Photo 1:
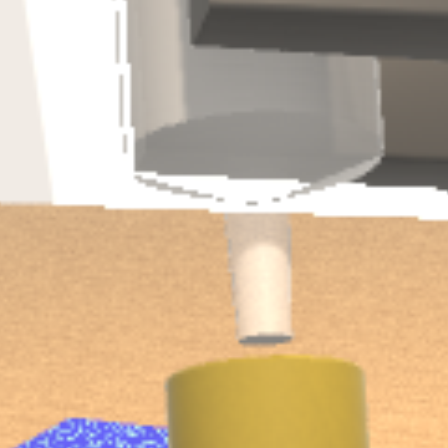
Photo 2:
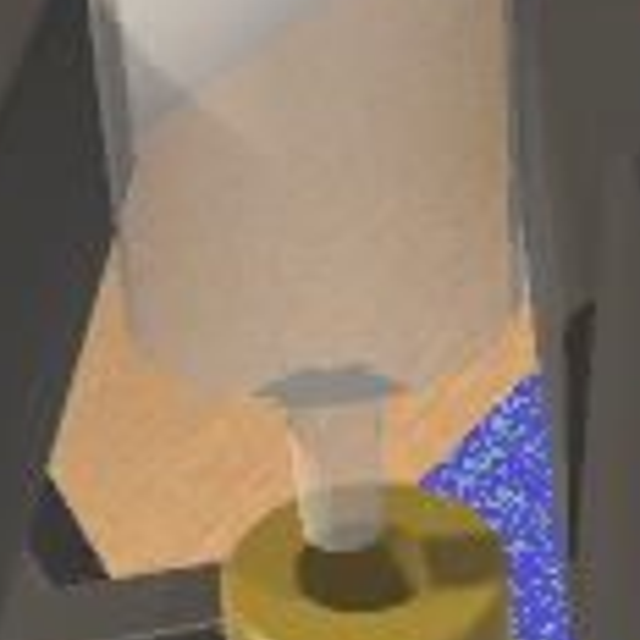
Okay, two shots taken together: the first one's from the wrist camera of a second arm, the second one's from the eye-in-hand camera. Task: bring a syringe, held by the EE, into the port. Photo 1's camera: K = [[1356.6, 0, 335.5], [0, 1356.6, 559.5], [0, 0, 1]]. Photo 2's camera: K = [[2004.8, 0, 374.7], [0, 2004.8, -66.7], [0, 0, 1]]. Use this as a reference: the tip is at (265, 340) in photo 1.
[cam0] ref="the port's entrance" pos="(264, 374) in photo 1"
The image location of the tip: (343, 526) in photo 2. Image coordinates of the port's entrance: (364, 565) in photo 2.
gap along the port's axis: 2.8 mm
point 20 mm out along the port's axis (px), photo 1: (250, 146)
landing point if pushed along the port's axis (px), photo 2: (345, 565)

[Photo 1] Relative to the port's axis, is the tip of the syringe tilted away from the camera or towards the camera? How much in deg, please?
0°
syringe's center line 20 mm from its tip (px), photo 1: (250, 109)
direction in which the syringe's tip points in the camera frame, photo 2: [0.06, 0.94, 0.34]

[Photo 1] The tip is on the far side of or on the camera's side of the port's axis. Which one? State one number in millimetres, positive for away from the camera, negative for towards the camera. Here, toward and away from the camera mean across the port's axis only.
-1.1

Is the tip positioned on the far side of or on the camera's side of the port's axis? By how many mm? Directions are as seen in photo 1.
camera's side, 1.1 mm
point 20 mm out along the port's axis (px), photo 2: (343, 269)
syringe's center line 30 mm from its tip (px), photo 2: (306, 60)
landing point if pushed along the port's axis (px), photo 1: (267, 372)
